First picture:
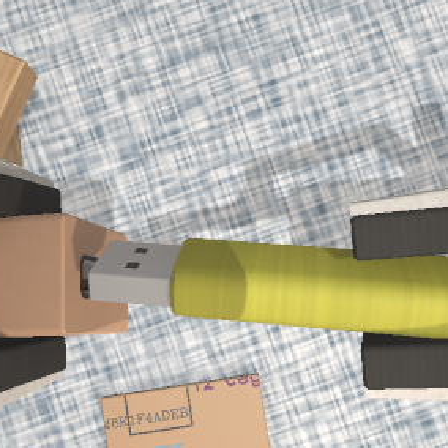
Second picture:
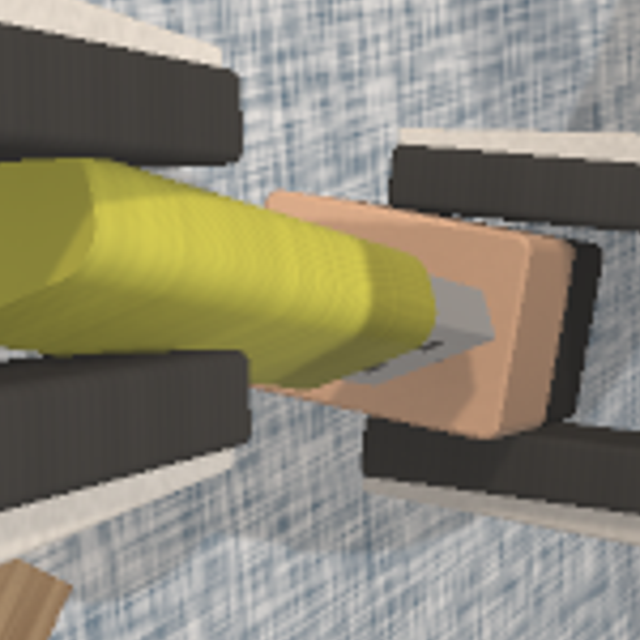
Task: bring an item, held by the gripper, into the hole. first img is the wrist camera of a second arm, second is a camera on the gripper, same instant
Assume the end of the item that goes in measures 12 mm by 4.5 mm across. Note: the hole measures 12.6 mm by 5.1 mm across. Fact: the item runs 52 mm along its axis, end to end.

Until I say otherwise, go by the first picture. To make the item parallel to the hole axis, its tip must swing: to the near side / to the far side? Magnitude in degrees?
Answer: 7° to the far side

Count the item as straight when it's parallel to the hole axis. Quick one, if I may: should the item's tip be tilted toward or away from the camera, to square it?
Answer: Away

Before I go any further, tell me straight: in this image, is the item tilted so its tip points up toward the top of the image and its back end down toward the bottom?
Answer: Yes

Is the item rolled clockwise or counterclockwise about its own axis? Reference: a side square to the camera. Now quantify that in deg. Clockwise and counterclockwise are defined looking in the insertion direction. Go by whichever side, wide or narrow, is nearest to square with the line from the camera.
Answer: 27° counterclockwise

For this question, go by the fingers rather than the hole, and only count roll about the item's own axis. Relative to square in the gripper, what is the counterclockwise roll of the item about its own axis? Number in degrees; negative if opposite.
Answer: 19

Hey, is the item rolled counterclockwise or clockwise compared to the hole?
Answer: Counterclockwise

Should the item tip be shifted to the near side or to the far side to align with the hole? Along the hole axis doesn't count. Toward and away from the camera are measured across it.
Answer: Far side

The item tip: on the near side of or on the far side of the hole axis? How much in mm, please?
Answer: 6 mm to the near side
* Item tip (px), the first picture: [100, 268]
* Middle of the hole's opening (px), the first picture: [99, 279]
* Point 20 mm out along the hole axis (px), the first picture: [222, 274]
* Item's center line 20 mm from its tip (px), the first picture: [233, 279]
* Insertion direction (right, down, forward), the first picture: [-0.97, 0.04, 0.24]
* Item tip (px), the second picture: [428, 338]
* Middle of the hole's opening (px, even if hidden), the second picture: [377, 312]
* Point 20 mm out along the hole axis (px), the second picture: [270, 314]
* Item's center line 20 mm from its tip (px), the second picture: [299, 309]
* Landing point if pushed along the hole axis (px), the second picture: [440, 337]
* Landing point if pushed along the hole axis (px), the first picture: [83, 269]
